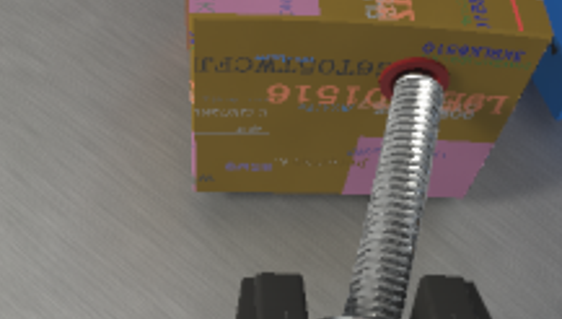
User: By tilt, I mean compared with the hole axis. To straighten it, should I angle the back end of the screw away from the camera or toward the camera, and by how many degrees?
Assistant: Away from the camera, 6 degrees

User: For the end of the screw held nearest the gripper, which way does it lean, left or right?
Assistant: left

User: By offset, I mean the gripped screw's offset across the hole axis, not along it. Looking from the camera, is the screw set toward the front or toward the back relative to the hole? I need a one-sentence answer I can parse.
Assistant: It is set toward the front.

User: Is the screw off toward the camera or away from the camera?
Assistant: toward the camera

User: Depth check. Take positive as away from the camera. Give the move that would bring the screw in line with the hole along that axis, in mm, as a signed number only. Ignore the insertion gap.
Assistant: +3.7
